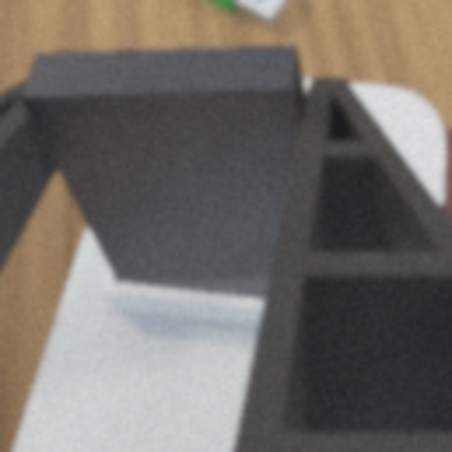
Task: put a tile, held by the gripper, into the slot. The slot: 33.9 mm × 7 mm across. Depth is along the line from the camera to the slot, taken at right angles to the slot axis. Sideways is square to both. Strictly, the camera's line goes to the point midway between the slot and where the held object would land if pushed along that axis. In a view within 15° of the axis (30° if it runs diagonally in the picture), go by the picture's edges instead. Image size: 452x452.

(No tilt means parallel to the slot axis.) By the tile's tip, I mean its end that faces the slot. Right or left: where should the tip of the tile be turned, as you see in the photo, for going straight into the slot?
left
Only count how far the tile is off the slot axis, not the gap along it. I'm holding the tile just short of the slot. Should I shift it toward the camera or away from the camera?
I should shift it away from the camera.
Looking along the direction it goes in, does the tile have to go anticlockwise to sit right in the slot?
No
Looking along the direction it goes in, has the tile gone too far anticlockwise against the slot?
Yes
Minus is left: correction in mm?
-2 mm
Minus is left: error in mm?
2 mm
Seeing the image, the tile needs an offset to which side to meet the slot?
The left
